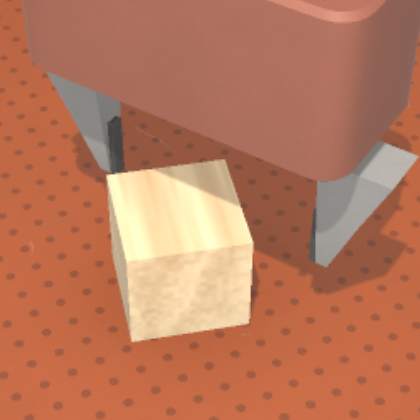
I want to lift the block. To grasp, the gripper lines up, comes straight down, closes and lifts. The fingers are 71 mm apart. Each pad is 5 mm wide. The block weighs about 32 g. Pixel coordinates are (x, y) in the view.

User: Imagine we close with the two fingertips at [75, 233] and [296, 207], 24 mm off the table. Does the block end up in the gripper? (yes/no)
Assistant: yes
